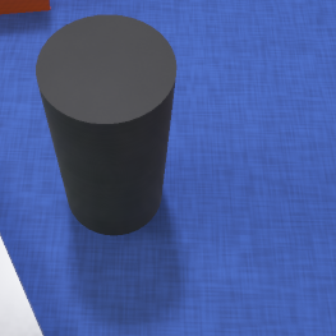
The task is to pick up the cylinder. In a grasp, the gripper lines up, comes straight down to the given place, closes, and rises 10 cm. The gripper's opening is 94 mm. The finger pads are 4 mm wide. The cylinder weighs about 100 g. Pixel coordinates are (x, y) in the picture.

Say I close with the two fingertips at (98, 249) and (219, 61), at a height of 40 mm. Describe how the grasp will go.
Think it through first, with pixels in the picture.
Way in: clear.
The fingers overlap it by 41 mm from their tips.
They meet a corner or a slope.
That's too steep for friction to hold.
Answer: It slips out as the fingers close.
